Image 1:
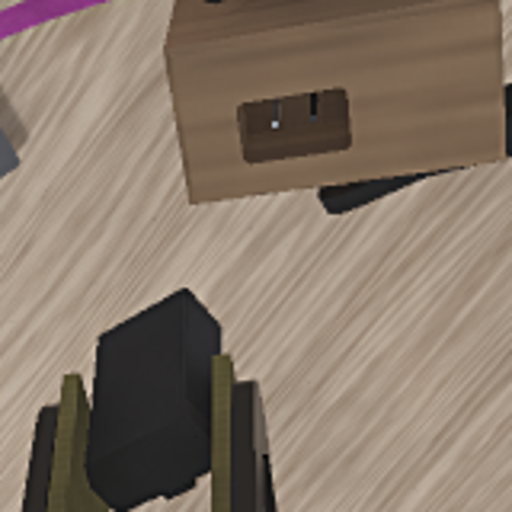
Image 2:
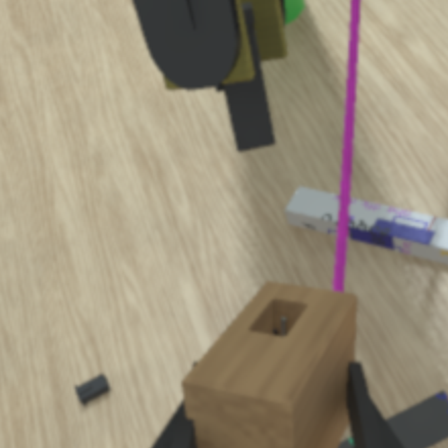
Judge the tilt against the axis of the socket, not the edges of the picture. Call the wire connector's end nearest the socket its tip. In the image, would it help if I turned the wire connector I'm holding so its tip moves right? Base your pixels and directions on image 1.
Yes

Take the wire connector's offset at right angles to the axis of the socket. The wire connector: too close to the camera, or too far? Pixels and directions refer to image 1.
Too far

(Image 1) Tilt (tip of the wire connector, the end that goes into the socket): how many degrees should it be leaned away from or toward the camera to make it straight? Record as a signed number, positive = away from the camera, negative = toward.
7.6°

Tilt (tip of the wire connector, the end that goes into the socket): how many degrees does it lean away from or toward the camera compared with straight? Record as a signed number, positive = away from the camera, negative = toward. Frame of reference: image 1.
-7.6°

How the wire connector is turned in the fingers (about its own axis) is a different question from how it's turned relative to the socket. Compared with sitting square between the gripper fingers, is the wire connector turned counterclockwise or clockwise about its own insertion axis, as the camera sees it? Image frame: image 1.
Counterclockwise

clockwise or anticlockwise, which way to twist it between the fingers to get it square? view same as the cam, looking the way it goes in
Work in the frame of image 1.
clockwise

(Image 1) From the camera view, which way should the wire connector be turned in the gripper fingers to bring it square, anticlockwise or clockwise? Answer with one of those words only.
clockwise

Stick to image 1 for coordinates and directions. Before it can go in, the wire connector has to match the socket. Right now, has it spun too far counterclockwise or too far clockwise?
counterclockwise

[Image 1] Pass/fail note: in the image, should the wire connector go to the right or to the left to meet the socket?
To the right
